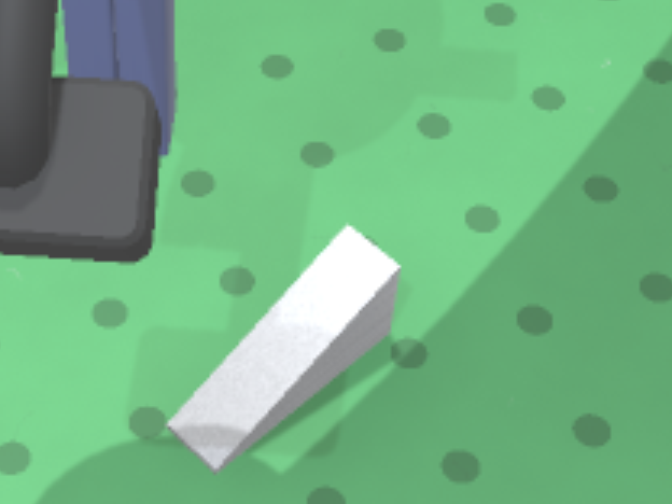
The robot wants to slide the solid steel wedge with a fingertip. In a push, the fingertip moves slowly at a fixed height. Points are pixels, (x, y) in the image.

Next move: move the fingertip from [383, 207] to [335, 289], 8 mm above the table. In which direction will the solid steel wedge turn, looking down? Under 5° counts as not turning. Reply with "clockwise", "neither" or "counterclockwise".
neither
